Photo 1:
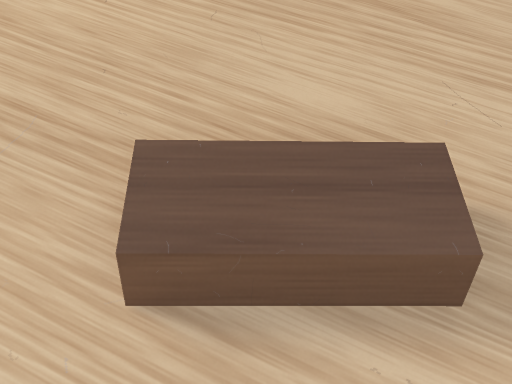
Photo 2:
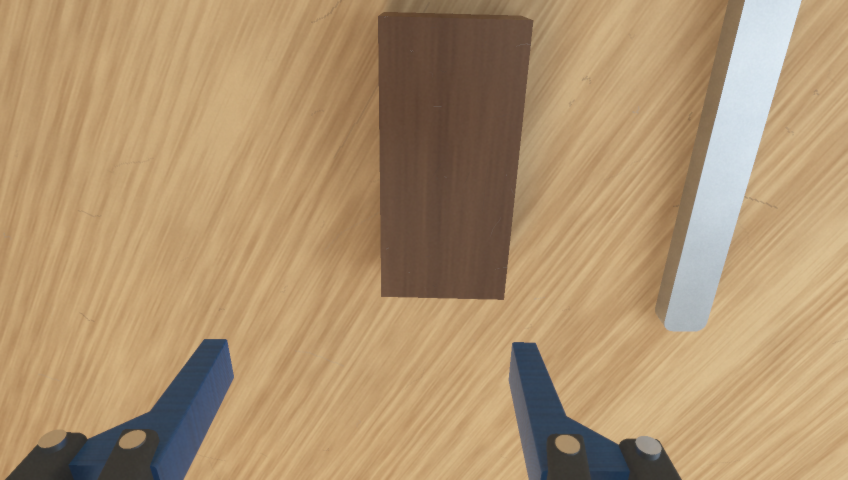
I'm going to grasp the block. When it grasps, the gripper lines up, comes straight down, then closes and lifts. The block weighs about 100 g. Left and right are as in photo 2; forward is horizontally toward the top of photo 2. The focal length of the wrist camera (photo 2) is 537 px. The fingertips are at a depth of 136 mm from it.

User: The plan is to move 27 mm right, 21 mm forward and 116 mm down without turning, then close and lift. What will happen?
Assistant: It's held firmly, and lifts cleanly.
